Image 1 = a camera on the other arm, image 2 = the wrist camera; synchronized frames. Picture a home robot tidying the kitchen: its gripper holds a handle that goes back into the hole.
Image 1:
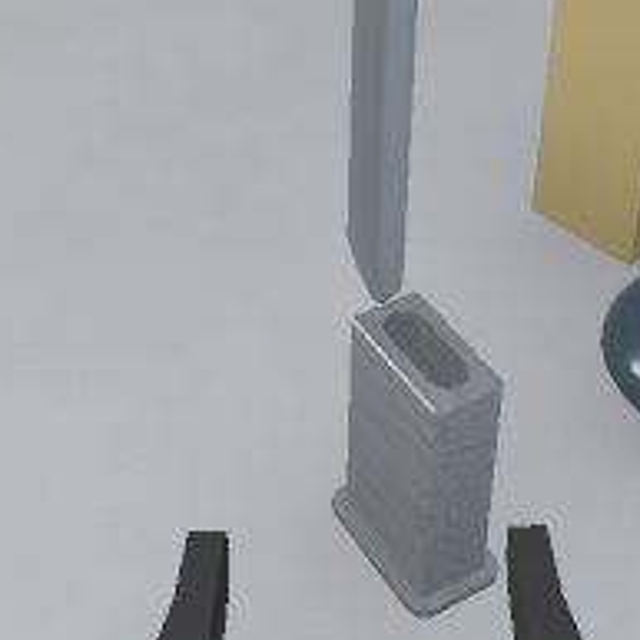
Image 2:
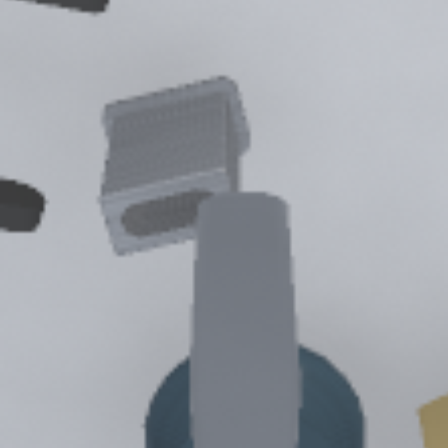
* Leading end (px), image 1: (373, 282)
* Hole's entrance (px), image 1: (425, 348)
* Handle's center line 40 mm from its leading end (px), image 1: (383, 31)
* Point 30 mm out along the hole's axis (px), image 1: (437, 165)
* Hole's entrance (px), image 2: (169, 213)
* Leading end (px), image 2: (242, 199)
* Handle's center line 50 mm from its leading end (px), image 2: (244, 351)
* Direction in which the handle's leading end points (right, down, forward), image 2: [-0.02, -0.29, 0.96]
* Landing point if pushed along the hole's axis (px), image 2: (242, 192)
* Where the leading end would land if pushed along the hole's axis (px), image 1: (373, 296)
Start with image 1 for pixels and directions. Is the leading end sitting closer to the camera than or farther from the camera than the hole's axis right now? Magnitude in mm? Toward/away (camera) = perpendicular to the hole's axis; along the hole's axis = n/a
Farther, 9.4 mm
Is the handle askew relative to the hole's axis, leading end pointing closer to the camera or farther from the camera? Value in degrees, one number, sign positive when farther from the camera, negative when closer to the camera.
0.0
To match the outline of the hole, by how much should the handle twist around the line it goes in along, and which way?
Anticlockwise, 13.5°.
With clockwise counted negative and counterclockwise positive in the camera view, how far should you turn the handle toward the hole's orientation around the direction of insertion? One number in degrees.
+13.5°
